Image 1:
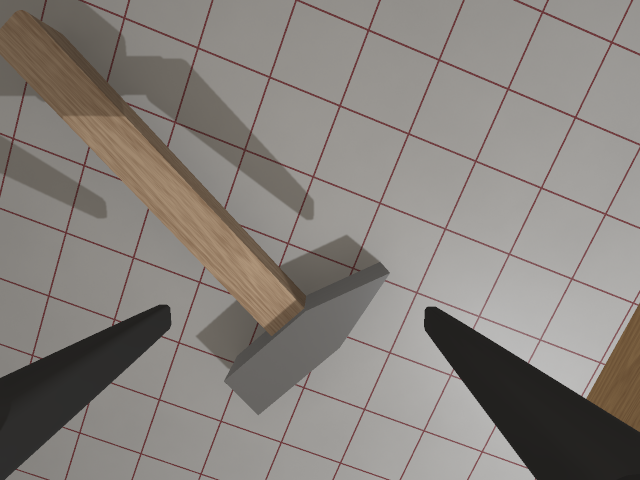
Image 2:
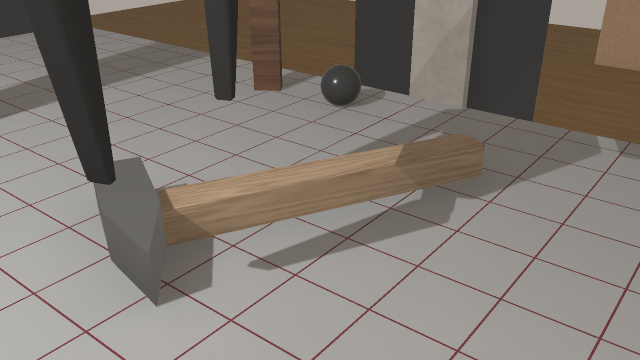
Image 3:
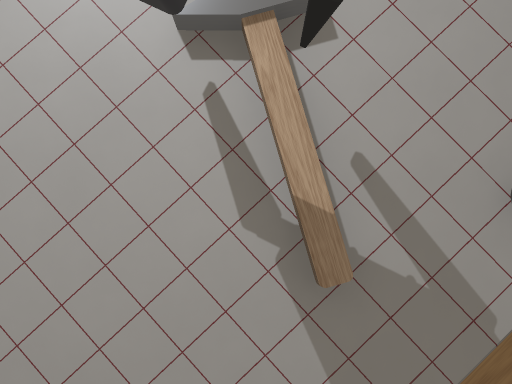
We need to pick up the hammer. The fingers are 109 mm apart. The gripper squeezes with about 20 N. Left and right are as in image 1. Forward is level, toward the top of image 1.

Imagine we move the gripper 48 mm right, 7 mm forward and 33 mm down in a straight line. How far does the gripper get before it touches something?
All the way
